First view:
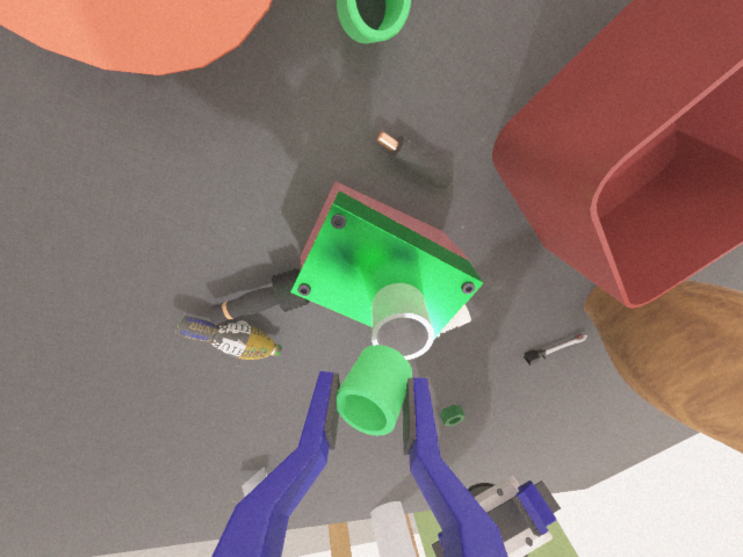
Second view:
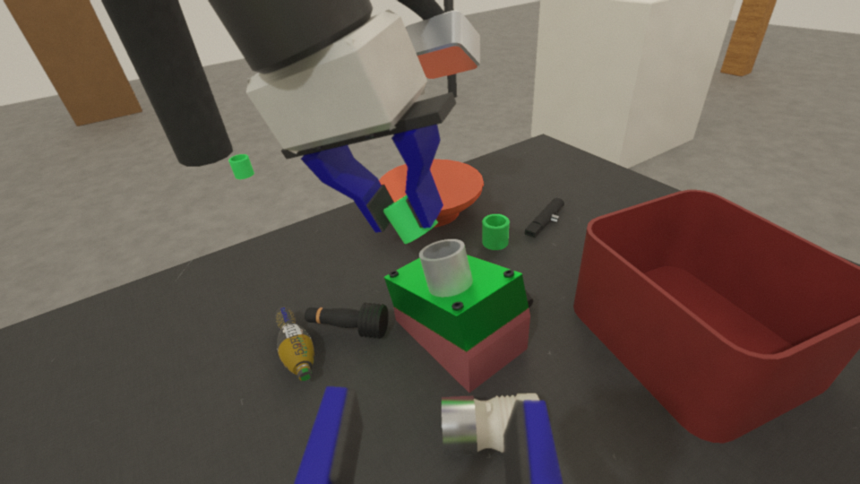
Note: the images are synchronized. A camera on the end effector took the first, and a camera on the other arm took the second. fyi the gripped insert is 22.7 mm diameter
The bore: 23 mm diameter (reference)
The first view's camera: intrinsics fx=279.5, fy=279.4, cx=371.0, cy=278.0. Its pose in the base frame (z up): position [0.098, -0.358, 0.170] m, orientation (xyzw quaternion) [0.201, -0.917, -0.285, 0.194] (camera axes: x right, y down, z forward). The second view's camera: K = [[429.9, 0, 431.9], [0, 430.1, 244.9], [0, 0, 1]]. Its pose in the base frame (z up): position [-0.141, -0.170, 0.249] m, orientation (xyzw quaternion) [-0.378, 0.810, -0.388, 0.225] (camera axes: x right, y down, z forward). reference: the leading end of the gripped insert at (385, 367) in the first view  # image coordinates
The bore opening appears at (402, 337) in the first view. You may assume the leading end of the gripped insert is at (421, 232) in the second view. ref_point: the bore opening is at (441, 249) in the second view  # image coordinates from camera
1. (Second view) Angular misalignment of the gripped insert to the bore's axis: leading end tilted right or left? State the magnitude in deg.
17.5° right
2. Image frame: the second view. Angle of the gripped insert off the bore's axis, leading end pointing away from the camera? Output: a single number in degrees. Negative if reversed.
-13.4
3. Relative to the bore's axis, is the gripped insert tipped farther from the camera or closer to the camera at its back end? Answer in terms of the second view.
farther
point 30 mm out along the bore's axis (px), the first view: (410, 396)
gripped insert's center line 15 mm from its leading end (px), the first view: (371, 395)
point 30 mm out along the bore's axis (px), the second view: (429, 202)
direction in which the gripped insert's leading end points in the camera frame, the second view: [0.54, 0.83, 0.16]
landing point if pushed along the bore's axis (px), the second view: (426, 253)
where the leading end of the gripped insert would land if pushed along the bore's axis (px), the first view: (384, 344)
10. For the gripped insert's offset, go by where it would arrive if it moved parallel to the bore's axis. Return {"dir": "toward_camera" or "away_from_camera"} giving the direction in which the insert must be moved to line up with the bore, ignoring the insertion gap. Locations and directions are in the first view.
{"dir": "toward_camera"}
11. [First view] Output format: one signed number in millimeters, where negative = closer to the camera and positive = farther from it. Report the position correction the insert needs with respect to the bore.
-3
